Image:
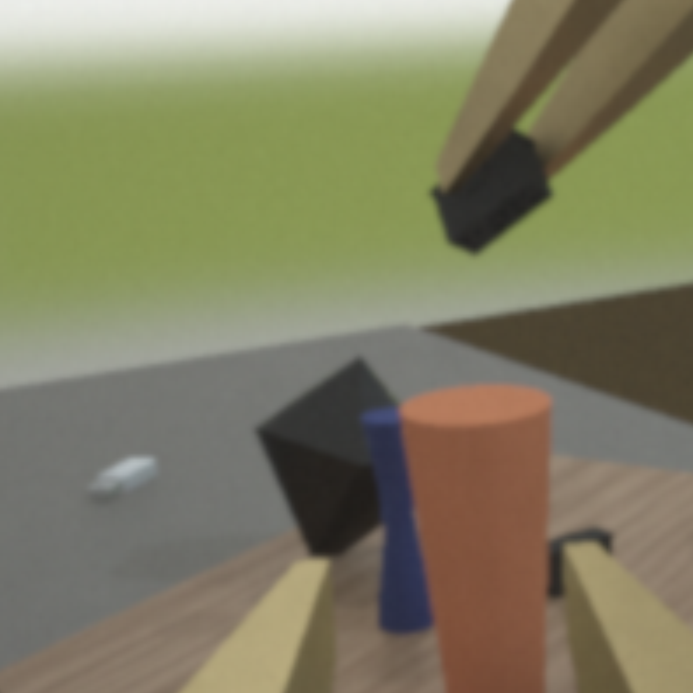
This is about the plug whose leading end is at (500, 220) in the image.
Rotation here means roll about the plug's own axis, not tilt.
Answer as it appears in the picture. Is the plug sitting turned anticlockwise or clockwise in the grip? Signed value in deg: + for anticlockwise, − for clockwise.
-18
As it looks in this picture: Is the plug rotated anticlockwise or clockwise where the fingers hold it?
Clockwise
